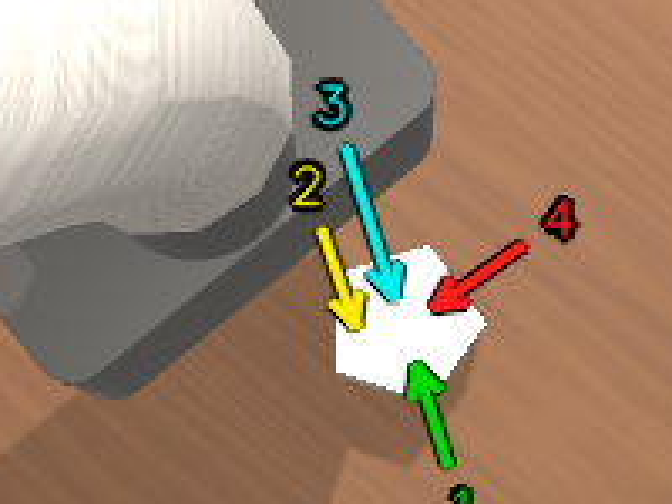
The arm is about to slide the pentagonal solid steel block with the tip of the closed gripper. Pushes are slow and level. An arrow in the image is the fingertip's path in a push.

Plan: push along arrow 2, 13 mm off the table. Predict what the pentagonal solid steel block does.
It slides, and turns counterclockwise by about 30° (seen from above).
